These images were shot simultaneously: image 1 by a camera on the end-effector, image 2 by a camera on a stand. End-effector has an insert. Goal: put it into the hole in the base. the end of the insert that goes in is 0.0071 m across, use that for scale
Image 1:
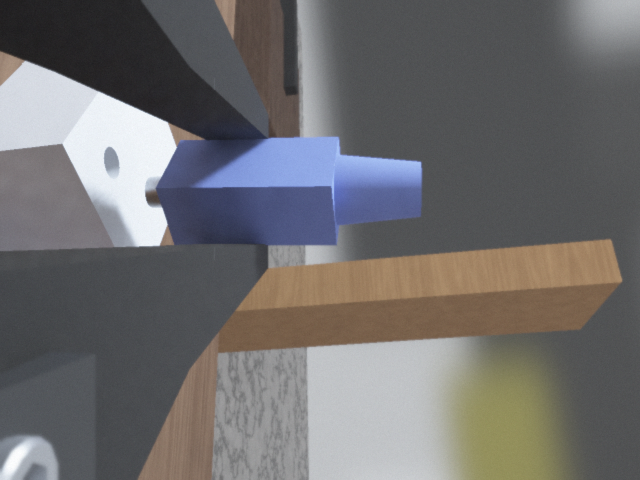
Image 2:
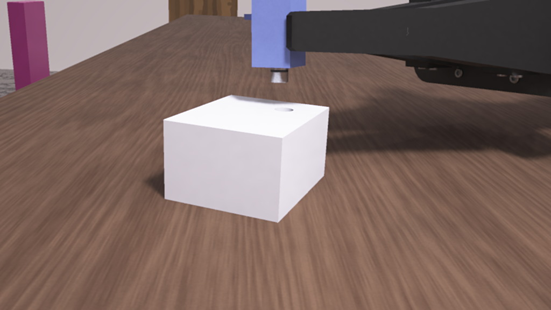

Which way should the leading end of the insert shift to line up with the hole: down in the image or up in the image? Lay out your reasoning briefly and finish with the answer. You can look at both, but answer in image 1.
Tip at (151, 192), hole at (111, 163)
Gap along the axis ≈ 9.4 mm
Pushed straight in, it lands at (111, 196)
Its miss has a component of 33.1 px down in the image
Scale that way ≈ 4.45 px/mm
Offset = 33.1 / 4.45 = 7.4 mm
So: Up

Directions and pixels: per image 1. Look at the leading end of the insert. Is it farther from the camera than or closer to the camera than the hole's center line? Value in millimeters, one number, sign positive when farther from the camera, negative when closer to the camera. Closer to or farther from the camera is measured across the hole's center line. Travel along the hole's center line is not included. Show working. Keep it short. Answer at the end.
Image 1: tip at (151, 192), hole at (111, 163)
Image 2: tip at (279, 81), hole at (284, 109)
Let g be the gap along the axis, d the offset away from image 1's camera, and s the offset downward in image 1
s ≈ 7.4 mm
In image 1 it looks 7.2 mm out along the axis: 0.9 g + 0.44 d - 0.01 s = 7.2
In image 2 it looks -2.4 mm across the axis (right is positive): -0.8 d - 0.61 s = -2.4
Solving: g = 9.4 mm, d = -2.6 mm
So: -2.6

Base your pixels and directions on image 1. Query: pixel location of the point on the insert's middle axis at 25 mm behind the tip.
(260, 191)

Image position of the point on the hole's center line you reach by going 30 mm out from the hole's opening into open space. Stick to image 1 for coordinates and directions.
(239, 148)

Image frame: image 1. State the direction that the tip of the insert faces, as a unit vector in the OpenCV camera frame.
[-0.99, 0.00, 0.13]

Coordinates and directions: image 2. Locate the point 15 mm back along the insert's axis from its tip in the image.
(279, 43)

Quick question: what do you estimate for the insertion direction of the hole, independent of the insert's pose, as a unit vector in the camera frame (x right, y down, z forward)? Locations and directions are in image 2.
[-0.05, 0.95, 0.30]

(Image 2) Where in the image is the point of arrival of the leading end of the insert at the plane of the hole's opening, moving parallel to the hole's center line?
(278, 105)

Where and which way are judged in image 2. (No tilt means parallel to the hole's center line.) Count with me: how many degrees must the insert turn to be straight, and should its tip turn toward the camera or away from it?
4 degrees, away from the camera.

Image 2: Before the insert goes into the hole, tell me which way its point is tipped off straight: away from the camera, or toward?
Toward
